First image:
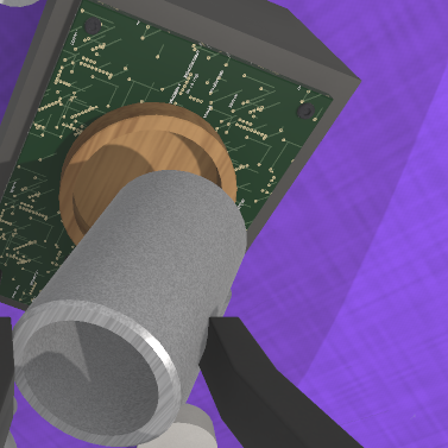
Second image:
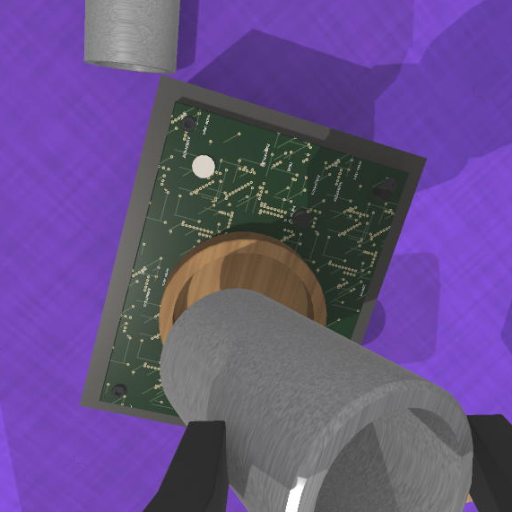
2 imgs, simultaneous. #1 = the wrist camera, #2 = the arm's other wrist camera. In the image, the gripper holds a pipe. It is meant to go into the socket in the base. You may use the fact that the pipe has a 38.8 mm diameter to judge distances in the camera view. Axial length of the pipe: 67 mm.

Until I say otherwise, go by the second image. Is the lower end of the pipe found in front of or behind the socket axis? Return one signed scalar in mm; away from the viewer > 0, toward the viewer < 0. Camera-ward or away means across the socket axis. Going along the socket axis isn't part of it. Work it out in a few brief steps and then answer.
The second image: leading end at x=229, y=358, socket at x=244, y=321
The first image: leading end at x=173, y=235, socket at x=146, y=200
Let g be the gap along the axis, d the offset away from the second image's camera, and s the offset to the right in the second image
s ≈ -5.9 mm
In the second image it looks 8.7 mm out along the axis: 0.37 g + 0.93 d + 0.04 s = 8.7
In the first image it looks 10.9 mm out along the axis: 0.44 g - 0.89 d - 0.14 s = 10.9
Solving: g = 23.5 mm, d = 0.3 mm
Answer: 0.3
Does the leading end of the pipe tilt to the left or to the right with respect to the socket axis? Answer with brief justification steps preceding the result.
Leading end at x=229, y=358
50 mm back along its center line: x=334, y=447
If it were straight, that would be at x=244, y=476
The difference has a component of 94.8 px to the right
At about 5.41 px/mm, that's 94.8 / 5.41 = 17.5 mm
Its tail end leans asin(17.5 / 50) = 20° that way, so its leading end points to the left
Answer: left
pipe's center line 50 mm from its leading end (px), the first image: x=113, y=336
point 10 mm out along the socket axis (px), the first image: x=148, y=215
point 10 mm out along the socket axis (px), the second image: x=247, y=333
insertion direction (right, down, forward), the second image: [-0.11, -0.24, 0.96]
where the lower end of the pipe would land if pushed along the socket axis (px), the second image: x=225, y=326
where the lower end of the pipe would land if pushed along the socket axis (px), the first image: x=166, y=198
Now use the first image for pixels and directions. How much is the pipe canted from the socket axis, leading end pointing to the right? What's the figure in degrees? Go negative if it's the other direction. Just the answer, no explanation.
20
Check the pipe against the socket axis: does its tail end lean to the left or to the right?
left
